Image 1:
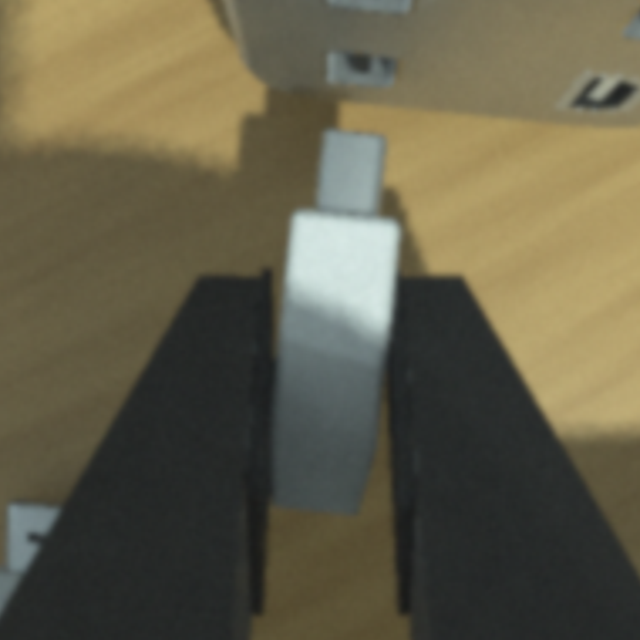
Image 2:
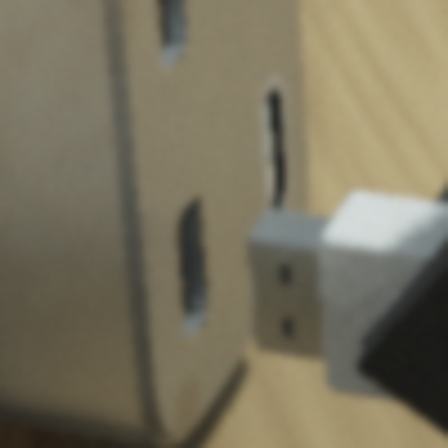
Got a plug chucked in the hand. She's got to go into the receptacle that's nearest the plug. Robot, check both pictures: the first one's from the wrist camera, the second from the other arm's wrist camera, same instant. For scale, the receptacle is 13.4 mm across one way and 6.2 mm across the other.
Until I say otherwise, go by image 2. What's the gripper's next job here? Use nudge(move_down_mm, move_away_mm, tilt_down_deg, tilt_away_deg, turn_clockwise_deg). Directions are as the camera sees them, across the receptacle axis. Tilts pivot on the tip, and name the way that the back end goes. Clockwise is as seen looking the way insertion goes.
nudge(-0.1, 0.0, 0, 0, 0)
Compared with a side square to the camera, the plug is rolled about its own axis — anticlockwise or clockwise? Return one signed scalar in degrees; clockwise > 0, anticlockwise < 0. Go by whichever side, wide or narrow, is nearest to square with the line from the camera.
-34
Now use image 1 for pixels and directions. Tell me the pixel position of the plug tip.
[354, 143]
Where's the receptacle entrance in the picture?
[362, 70]
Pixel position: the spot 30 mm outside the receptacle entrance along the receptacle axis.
[329, 397]
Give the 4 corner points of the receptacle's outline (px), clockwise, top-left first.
[328, 50], [398, 57], [392, 88], [328, 81]
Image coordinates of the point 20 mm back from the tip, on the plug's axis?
[331, 362]
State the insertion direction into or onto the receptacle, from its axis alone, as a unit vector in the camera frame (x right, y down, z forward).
[0.10, -0.99, 0.13]
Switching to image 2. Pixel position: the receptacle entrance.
[192, 268]
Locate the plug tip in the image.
[261, 279]
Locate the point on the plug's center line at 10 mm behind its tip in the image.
[363, 295]
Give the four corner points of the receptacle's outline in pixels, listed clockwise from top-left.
[199, 189], [209, 312], [185, 346], [175, 222]
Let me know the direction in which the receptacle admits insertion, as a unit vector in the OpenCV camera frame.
[-0.95, -0.14, 0.28]
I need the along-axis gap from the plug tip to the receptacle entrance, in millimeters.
7
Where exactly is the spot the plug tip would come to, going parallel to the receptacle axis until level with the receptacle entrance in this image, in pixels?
[192, 269]
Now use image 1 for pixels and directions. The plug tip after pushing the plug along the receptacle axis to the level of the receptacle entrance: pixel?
[361, 70]
